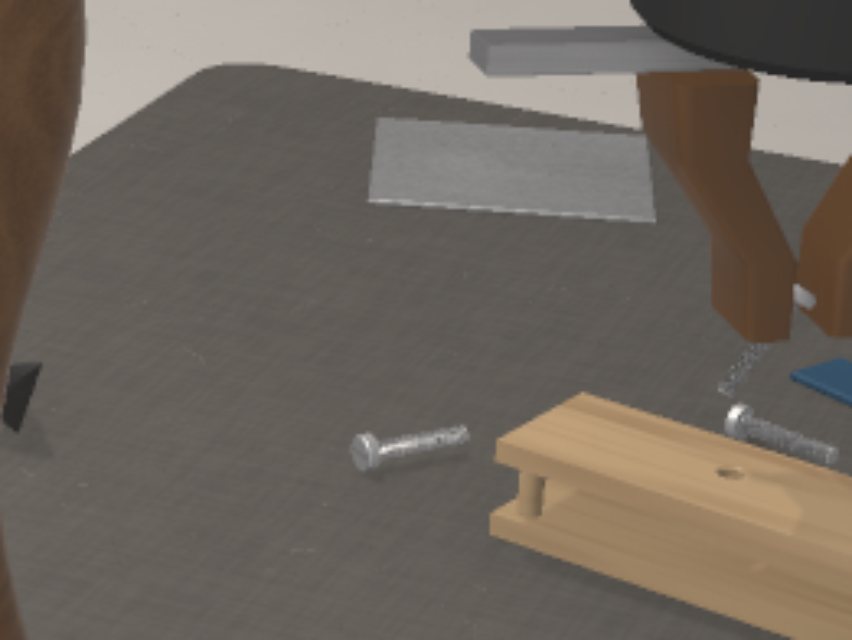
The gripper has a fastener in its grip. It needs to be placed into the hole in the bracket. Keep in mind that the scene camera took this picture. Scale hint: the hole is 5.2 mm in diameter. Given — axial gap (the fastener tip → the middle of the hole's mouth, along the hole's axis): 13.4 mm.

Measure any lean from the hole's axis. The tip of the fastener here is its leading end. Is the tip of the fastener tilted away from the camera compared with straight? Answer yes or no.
no
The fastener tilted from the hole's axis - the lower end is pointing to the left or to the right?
left
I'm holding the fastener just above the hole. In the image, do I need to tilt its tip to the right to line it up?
Yes
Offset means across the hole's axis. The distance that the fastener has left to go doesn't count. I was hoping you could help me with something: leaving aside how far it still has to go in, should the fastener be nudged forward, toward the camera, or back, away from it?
forward
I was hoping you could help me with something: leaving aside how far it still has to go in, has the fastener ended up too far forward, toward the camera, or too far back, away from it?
back
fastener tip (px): (725, 393)
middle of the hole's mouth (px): (732, 472)
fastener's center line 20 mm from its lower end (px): (786, 308)
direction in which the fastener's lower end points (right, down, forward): [-0.58, 0.81, 0.12]
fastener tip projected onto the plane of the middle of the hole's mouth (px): (717, 456)
